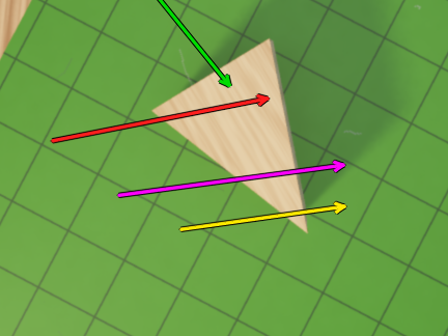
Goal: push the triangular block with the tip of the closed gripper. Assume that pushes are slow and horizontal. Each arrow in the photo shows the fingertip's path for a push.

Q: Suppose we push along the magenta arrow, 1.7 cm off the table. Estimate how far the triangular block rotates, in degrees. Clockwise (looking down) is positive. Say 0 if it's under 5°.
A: -38
